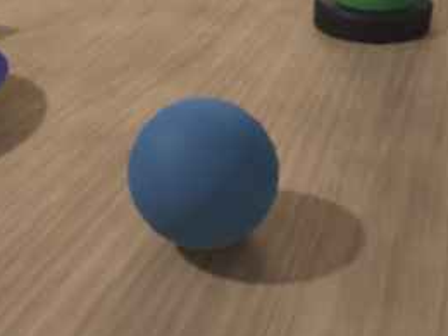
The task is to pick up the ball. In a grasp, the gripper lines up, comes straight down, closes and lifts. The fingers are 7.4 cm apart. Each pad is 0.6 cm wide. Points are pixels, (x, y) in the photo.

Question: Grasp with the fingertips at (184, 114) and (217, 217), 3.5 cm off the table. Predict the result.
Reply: It's held firmly, and lifts cleanly.
